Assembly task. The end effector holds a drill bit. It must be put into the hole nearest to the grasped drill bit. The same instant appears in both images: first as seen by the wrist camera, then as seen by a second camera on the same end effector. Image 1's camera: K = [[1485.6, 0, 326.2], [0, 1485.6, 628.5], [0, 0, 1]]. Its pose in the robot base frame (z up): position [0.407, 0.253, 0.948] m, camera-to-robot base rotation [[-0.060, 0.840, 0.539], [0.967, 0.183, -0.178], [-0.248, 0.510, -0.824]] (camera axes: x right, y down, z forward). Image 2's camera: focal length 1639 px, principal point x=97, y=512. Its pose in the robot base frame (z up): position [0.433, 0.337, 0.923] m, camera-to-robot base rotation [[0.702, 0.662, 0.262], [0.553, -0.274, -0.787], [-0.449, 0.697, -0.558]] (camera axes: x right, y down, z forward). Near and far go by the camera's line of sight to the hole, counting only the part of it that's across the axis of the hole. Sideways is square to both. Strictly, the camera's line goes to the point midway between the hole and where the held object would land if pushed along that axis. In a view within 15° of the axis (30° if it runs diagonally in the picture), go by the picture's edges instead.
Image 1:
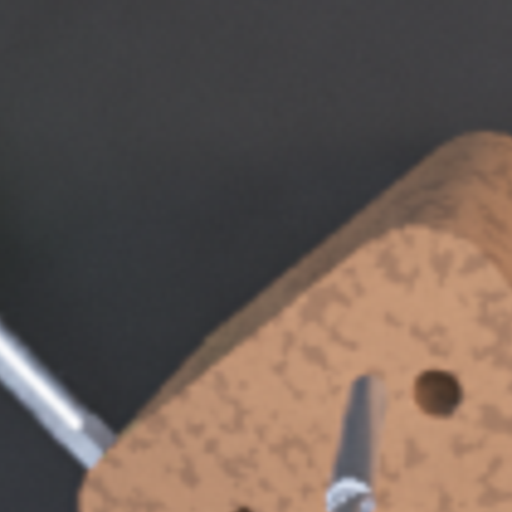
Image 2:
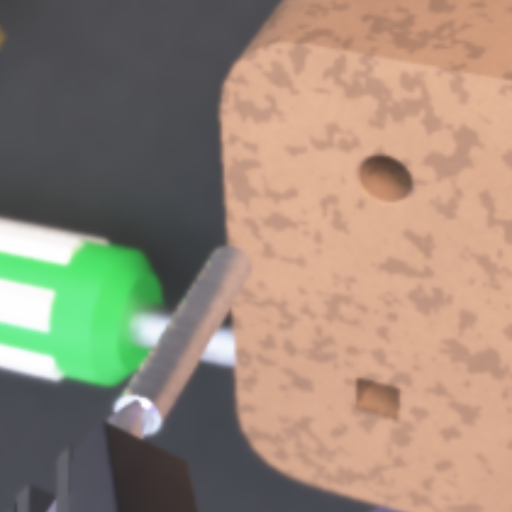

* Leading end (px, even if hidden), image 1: x=367, y=393
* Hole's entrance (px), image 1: x=436, y=394
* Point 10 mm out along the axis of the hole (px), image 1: x=418, y=429
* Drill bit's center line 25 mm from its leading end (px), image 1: x=350, y=500
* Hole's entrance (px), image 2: x=384, y=180
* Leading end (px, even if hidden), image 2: x=232, y=262
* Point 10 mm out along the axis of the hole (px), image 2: x=348, y=239
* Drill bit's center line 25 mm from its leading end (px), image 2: x=139, y=412
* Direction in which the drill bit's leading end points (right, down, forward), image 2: [0.38, -0.62, 0.69]
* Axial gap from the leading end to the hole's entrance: 19.7 mm
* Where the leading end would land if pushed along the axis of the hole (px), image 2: x=309, y=145
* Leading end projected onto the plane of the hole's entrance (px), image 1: x=407, y=326
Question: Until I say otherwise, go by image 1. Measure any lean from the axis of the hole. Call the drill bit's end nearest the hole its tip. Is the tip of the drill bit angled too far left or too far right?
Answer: Too far left
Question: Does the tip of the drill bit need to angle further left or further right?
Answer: Further right
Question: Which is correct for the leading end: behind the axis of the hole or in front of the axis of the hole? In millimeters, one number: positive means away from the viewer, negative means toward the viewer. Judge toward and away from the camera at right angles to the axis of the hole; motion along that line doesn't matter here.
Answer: -5.5
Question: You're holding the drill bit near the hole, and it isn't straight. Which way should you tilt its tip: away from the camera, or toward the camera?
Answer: toward
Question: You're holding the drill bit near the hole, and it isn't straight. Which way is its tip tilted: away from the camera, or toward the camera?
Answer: away
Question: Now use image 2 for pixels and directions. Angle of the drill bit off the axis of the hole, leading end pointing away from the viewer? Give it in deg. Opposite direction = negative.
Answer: 9.6
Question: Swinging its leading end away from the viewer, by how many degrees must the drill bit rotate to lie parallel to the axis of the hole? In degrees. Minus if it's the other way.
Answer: -9.6
